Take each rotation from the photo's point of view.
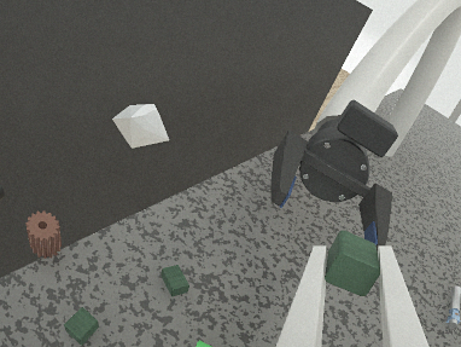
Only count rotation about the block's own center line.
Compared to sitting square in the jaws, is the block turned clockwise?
Yes
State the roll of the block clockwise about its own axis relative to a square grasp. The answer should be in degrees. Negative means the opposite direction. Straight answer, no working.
26.9
